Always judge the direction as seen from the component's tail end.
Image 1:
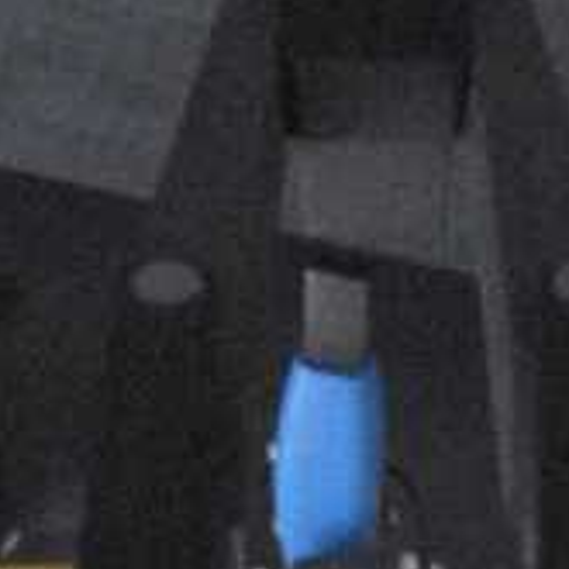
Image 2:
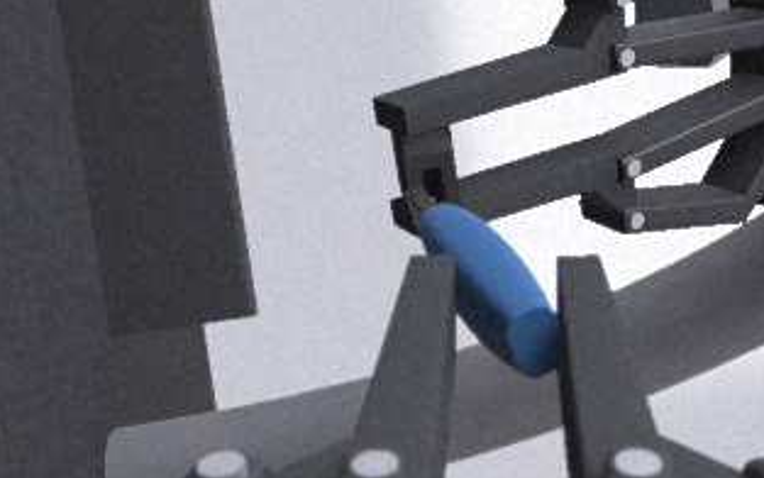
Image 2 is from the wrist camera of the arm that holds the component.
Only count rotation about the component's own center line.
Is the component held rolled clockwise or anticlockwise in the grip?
Anticlockwise

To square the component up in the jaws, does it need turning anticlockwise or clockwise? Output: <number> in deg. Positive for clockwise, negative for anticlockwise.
19
